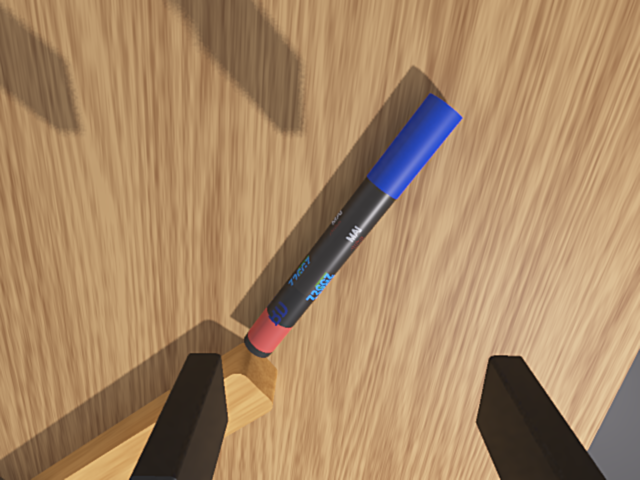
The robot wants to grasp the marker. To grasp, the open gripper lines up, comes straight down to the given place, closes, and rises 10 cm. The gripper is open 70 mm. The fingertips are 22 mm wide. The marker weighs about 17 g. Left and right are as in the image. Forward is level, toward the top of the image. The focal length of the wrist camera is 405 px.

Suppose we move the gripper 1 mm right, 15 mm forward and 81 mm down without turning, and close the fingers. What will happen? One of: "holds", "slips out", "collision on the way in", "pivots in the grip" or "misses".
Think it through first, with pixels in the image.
Open fingertips: (264, 230) and (422, 231)
Their height above the table: 7 mm
Way in: clear.
The fingers overlap it by 9 mm from their tips.
Width at the pads: 33 mm
Once gripped, the pads press on it head-on.
Weight: about 17 g
Center of mass: (340, 239), 5 mm horizontally from the middle of where it's gripped
The pads can hold that.
Answer: holds

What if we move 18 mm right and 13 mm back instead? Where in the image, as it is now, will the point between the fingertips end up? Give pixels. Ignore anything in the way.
(415, 424)

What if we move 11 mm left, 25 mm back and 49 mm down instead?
(315, 349)

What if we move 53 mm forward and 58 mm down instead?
(346, 155)

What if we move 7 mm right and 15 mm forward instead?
(382, 343)
